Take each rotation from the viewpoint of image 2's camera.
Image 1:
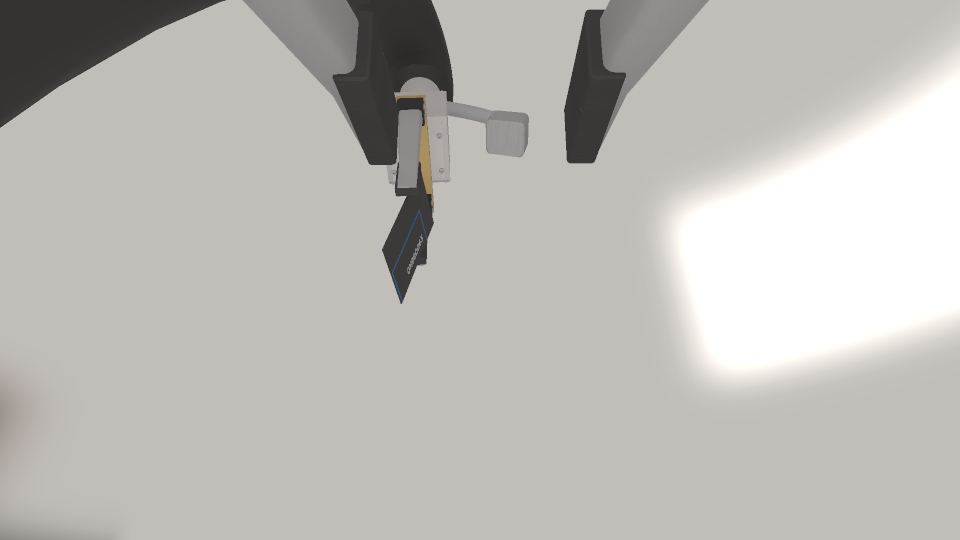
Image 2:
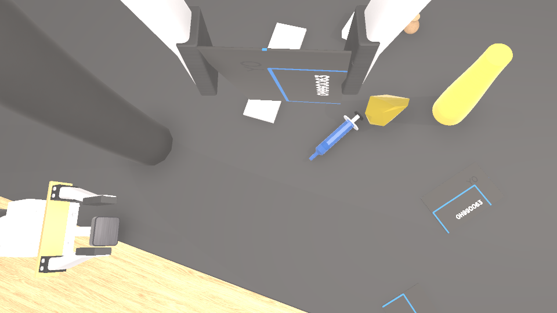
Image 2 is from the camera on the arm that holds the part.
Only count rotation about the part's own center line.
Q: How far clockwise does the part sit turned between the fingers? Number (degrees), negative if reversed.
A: +5

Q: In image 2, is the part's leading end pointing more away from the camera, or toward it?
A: Away
